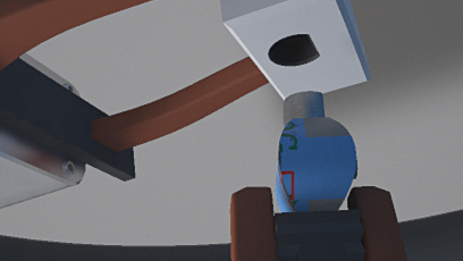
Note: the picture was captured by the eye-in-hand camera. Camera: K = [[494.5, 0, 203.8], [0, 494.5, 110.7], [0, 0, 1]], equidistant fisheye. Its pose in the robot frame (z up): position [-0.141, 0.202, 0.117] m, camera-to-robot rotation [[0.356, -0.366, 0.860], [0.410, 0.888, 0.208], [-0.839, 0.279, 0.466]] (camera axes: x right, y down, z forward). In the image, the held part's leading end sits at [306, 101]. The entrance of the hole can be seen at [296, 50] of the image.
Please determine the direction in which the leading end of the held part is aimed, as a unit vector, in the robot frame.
[0.70, -0.71, -0.07]

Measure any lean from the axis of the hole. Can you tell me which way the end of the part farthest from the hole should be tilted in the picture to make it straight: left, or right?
Right

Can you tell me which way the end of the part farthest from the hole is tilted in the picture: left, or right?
Left

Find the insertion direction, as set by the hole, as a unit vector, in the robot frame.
[0.69, -0.73, 0.02]

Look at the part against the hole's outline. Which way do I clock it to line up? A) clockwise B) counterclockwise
B

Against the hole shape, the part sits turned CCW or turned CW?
CW

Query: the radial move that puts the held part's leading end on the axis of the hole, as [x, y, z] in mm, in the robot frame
[0.1, 0.1, 0.0]
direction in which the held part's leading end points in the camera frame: [0.01, -0.91, 0.42]
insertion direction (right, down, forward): [-0.07, -0.89, 0.45]
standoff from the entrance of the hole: 13 mm
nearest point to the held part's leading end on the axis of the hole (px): [306, 101]
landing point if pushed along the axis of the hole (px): [296, 50]
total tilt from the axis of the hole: 5 deg
